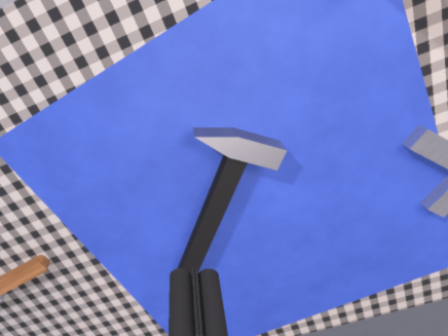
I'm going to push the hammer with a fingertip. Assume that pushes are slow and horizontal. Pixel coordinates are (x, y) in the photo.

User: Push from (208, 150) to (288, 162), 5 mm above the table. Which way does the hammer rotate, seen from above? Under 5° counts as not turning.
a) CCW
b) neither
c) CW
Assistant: a
